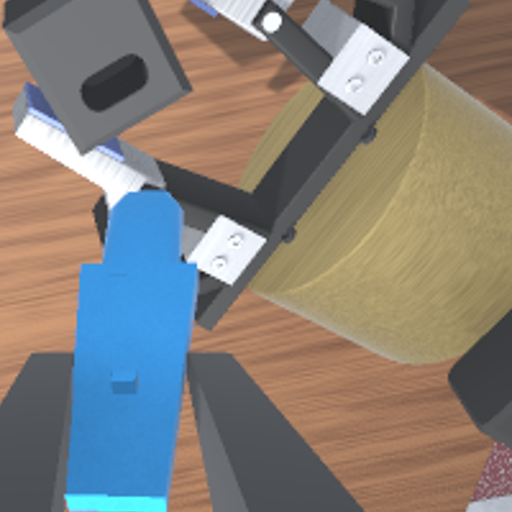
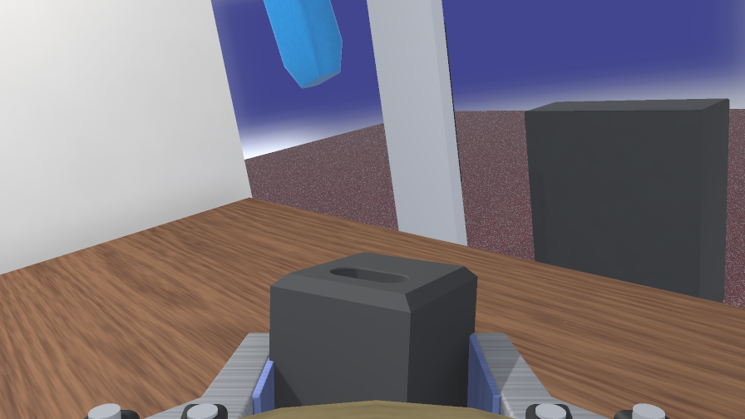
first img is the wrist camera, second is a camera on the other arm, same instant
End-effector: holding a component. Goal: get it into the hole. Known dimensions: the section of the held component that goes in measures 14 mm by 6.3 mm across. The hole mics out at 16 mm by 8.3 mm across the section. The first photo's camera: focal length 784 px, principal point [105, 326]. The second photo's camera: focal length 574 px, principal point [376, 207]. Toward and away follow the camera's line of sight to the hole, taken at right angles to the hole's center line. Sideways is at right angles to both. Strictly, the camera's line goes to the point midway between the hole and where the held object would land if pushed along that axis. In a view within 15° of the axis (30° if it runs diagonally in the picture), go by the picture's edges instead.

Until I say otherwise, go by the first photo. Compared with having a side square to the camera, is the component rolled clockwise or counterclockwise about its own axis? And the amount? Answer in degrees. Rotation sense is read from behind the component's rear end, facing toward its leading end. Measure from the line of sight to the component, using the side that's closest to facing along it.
9° counterclockwise
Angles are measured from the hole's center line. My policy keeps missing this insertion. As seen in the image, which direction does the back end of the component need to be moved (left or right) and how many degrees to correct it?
Right, 16 degrees
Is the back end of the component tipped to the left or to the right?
left
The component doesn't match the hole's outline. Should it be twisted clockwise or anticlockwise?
anticlockwise
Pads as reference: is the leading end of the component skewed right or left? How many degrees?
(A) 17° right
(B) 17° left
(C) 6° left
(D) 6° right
D
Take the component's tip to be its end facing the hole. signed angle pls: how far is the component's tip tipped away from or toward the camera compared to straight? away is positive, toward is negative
-11°
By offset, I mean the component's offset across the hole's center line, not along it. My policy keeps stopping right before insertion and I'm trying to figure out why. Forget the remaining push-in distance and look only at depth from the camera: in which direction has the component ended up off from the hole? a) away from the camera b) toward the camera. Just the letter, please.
a
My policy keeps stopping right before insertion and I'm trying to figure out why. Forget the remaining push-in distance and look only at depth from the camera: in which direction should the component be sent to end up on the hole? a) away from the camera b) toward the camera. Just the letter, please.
b
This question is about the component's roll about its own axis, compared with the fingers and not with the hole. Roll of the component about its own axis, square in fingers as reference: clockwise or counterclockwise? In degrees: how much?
6° counterclockwise
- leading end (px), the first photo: [147, 199]
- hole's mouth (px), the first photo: [115, 83]
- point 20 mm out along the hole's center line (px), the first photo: [125, 109]
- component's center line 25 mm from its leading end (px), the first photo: [138, 289]
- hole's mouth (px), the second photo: [369, 274]
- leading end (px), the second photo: [320, 80]
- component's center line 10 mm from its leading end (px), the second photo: [303, 24]
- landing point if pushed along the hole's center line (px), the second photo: [315, 283]
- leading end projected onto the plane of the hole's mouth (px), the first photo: [125, 139]
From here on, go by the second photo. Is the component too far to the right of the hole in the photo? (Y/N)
N
